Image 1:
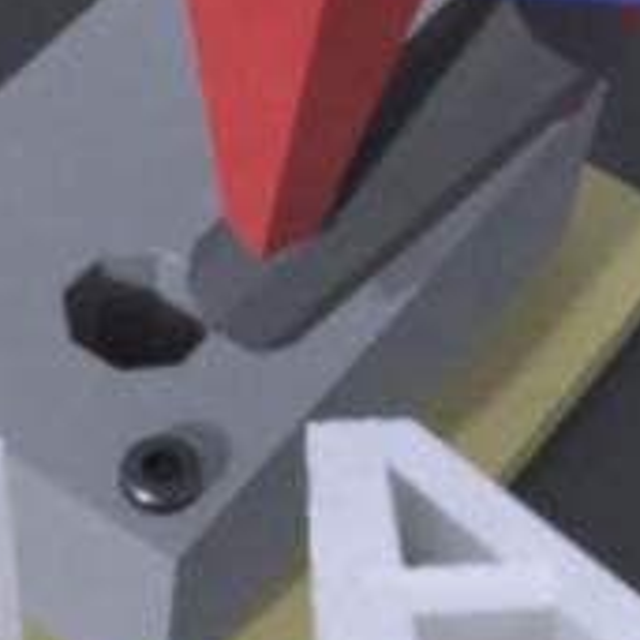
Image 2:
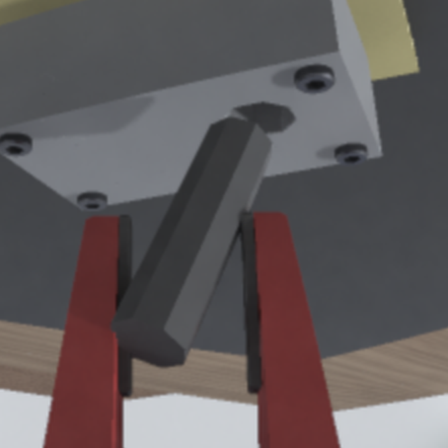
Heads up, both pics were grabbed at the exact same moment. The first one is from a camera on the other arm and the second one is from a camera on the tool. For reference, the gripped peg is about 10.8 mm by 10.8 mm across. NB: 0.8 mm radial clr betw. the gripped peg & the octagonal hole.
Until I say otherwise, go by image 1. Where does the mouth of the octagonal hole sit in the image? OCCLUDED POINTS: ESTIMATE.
(139, 308)
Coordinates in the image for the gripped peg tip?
(245, 292)
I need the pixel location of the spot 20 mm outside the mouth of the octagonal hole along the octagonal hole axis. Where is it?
(149, 149)
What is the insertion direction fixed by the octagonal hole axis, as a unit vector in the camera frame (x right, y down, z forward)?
[-0.08, 0.60, 0.79]
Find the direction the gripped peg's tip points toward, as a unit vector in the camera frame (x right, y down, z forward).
[-0.55, 0.47, 0.70]
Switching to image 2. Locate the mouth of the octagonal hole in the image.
(258, 120)
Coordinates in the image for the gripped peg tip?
(240, 142)
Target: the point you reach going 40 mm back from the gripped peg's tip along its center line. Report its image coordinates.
(151, 336)
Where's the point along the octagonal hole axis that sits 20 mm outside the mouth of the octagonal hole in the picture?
(266, 224)
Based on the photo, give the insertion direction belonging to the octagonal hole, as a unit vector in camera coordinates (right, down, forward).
[-0.02, -0.94, 0.35]
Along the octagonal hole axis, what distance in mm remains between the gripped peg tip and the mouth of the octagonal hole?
8.6 mm
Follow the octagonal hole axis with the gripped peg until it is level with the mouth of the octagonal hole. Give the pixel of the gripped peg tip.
(237, 97)
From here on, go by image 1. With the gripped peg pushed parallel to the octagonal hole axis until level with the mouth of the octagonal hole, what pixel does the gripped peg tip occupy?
(237, 356)
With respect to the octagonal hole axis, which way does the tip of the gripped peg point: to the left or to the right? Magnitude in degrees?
left, 29°
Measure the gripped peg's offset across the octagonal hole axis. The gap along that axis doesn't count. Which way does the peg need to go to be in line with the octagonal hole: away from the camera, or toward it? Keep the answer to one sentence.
It needs to go away from the camera.
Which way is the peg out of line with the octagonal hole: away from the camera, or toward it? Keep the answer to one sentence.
It is out of line toward the camera.
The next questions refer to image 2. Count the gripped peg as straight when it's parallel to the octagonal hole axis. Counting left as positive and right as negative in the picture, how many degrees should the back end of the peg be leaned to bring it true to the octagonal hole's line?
-20°
